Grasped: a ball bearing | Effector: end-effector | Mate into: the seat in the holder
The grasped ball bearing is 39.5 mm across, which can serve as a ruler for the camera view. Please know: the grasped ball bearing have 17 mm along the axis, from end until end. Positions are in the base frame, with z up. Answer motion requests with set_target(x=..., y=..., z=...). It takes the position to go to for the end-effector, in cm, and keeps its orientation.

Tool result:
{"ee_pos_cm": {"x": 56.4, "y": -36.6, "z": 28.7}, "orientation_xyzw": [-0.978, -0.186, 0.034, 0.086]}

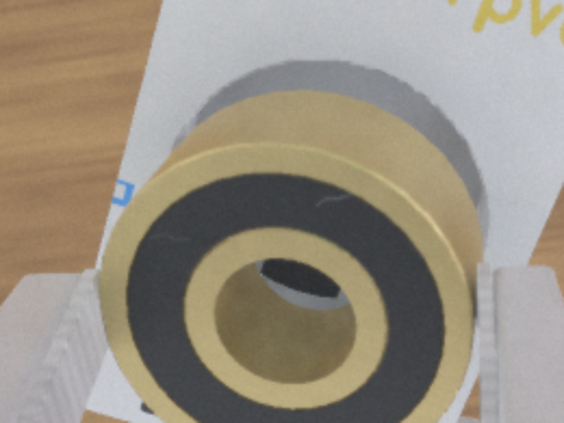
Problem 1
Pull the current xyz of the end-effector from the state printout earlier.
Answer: {"x": 56.4, "y": -36.6, "z": 28.7}

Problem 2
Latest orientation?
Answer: [-0.978, -0.186, 0.034, 0.086]

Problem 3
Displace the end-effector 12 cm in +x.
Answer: set_target(x=68.4, y=-36.6, z=28.7)
